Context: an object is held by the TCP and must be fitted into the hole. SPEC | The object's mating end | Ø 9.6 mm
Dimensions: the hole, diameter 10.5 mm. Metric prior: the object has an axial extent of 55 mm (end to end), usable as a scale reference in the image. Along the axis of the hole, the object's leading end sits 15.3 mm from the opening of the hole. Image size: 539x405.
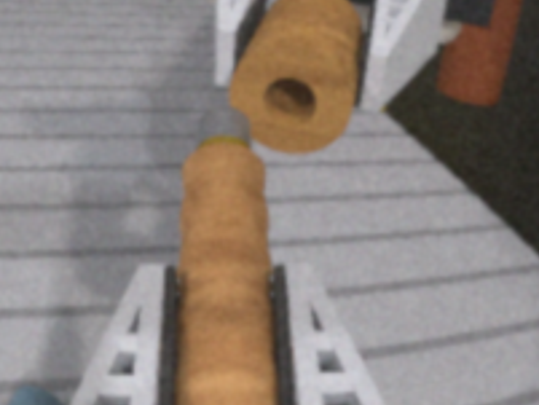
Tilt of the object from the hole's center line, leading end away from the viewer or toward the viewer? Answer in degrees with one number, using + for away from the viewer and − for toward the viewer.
-6
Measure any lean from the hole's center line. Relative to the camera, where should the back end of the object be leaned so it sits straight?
Toward the camera
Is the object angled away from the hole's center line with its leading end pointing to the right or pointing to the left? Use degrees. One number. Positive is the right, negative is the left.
-17
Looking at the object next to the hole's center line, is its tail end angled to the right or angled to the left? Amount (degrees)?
17 deg right
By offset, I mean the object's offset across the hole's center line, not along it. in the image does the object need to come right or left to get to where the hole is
right
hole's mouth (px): (289, 101)
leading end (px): (223, 125)
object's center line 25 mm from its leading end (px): (224, 239)
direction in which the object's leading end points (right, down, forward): [-0.01, -0.70, 0.72]
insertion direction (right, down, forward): [0.25, -0.54, 0.81]
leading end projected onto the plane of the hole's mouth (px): (243, 85)
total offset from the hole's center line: 9.5 mm
